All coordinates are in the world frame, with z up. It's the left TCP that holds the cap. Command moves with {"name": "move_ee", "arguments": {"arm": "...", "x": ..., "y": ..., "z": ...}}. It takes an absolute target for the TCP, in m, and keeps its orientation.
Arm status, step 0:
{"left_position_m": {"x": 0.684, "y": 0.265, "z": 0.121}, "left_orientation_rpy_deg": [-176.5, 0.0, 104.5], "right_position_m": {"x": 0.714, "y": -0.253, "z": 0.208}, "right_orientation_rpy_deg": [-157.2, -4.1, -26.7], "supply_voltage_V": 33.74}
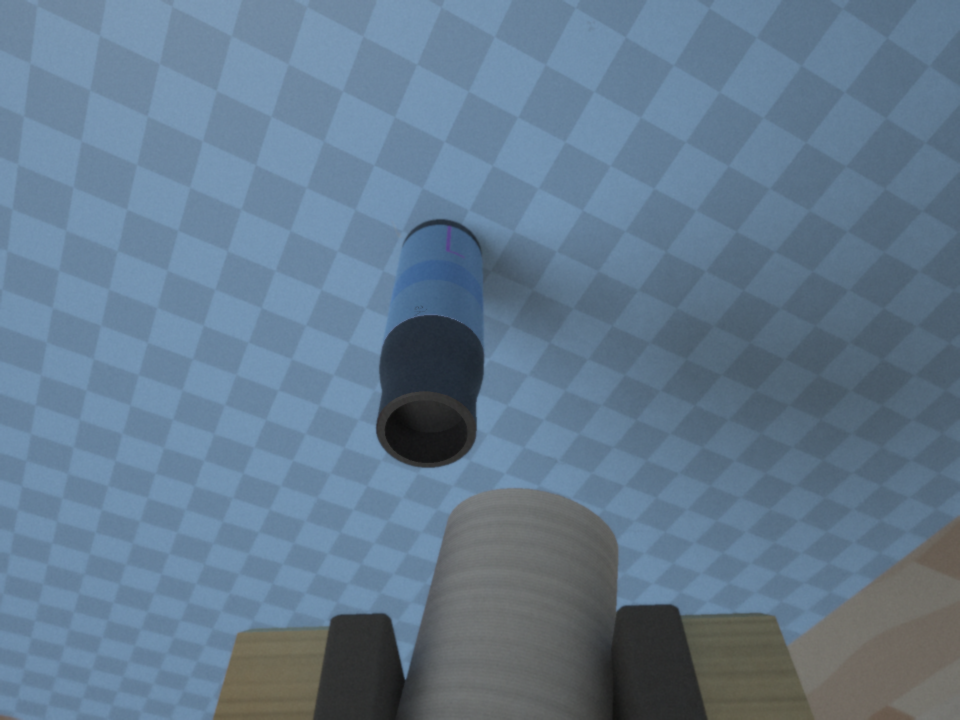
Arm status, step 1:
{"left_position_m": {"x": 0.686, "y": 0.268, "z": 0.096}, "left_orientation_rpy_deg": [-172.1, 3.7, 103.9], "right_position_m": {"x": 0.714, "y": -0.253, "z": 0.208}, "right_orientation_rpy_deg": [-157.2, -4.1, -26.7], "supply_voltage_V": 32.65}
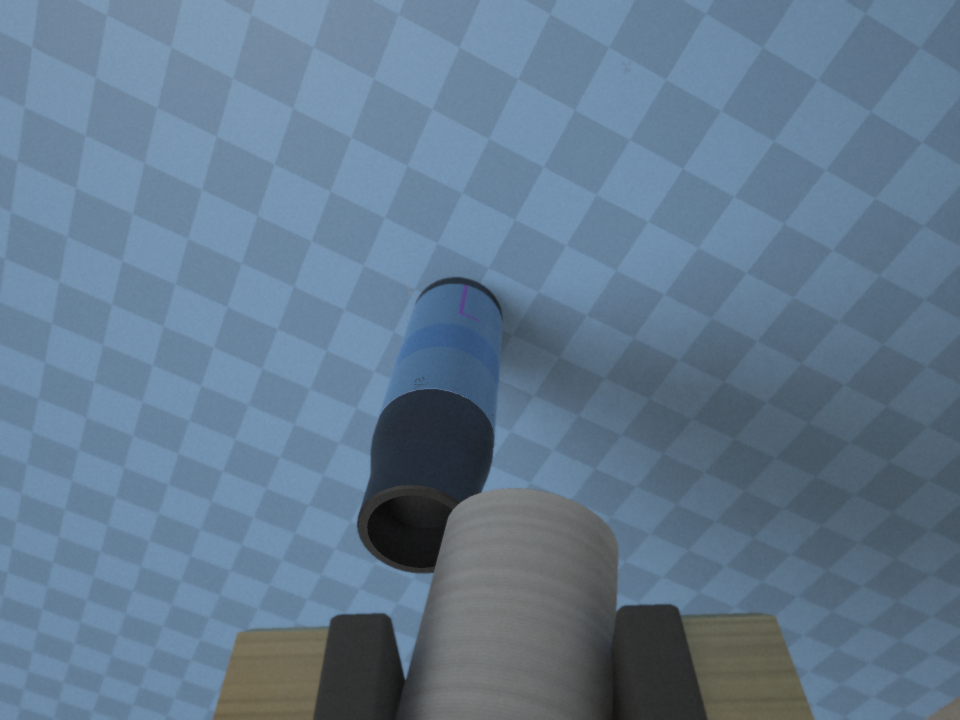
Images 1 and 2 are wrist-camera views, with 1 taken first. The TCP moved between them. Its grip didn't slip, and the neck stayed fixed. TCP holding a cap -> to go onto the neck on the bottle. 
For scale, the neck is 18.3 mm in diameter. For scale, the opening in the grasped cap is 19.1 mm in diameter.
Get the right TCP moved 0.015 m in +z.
{"name": "move_ee", "arguments": {"arm": "right", "x": 0.714, "y": -0.253, "z": 0.223}}
